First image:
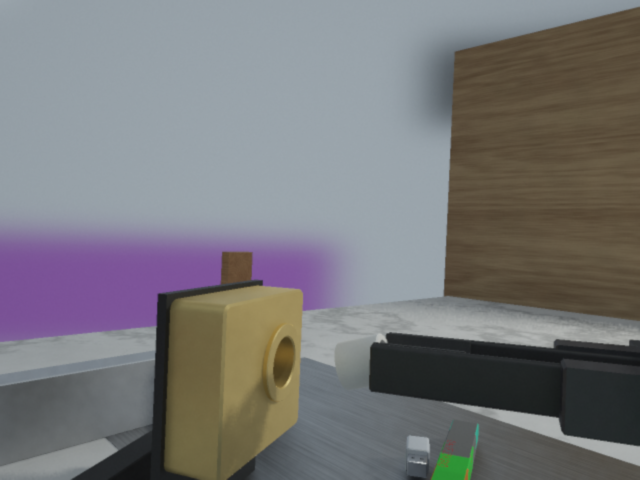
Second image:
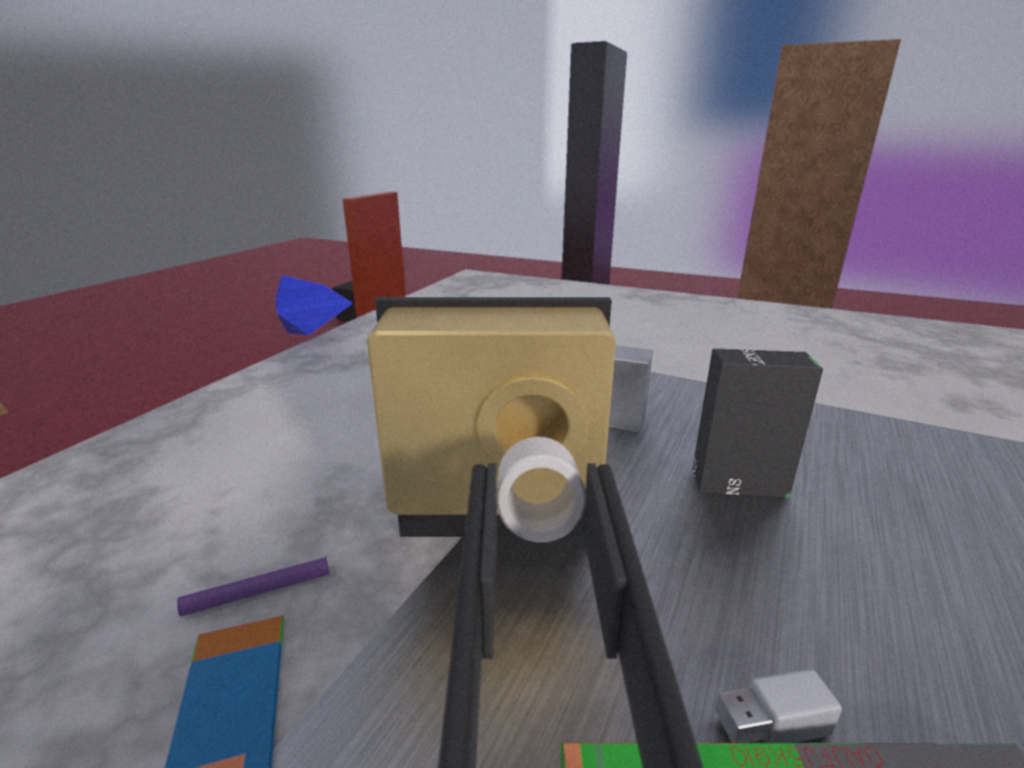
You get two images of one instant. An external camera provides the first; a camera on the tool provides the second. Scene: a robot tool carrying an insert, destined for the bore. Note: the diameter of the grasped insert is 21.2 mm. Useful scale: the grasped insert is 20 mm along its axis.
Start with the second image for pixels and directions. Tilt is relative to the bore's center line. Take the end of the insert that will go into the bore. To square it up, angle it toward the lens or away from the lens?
Toward the lens
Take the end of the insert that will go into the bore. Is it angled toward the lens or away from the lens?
Away from the lens
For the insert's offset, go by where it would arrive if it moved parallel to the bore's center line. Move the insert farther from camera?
Yes
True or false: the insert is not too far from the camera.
True
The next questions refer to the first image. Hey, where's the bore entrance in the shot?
(284, 362)
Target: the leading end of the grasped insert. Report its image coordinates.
(344, 366)
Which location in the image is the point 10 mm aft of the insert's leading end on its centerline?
(365, 361)
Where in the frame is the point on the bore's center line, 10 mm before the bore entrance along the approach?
(304, 365)
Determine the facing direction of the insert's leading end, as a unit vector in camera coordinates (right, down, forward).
[-0.90, 0.27, 0.35]
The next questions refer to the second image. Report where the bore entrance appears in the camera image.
(532, 428)
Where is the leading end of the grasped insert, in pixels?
(537, 475)
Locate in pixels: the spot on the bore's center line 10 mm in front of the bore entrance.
(533, 445)
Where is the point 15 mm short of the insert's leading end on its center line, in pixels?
(540, 493)
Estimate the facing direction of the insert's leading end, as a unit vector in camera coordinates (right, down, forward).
[0.01, -0.11, 0.99]
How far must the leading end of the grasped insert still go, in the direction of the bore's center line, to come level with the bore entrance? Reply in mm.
28.8 mm
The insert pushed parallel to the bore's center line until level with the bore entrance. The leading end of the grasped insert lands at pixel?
(533, 423)
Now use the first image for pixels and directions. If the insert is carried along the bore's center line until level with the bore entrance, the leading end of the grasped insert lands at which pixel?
(285, 357)
